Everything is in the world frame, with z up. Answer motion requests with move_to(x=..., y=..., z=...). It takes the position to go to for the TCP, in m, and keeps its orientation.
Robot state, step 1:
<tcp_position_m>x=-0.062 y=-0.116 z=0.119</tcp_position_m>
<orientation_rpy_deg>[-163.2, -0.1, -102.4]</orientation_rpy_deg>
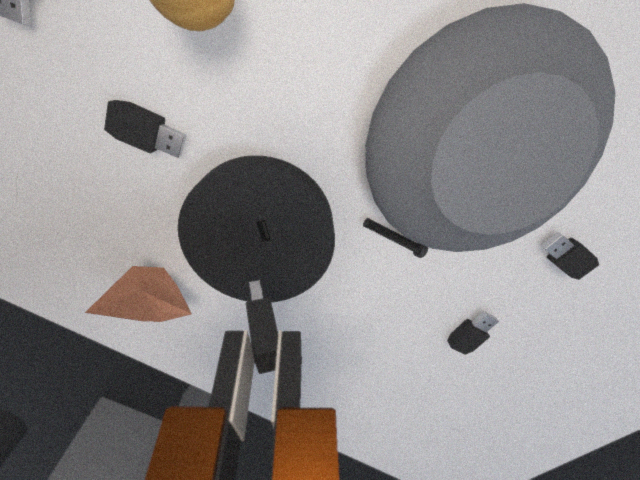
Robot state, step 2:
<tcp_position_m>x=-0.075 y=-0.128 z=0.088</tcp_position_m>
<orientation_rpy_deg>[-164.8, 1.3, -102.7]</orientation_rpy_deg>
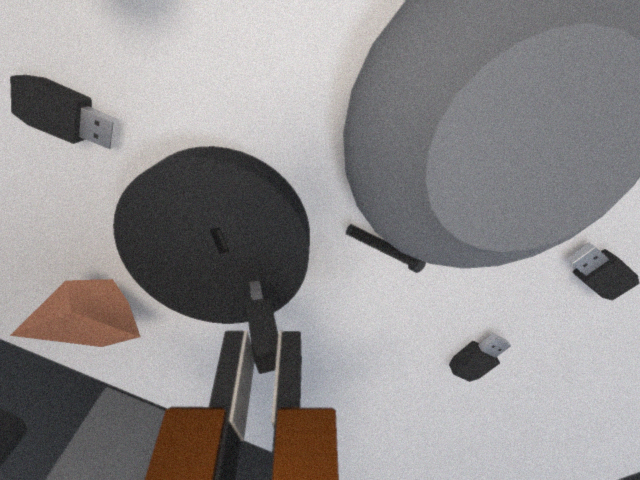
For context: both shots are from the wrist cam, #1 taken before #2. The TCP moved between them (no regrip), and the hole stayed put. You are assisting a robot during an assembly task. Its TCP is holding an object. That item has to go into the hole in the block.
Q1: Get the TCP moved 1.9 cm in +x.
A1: move_to(x=-0.056, y=-0.128, z=0.088)
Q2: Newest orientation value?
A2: [-164.8, 1.3, -102.7]
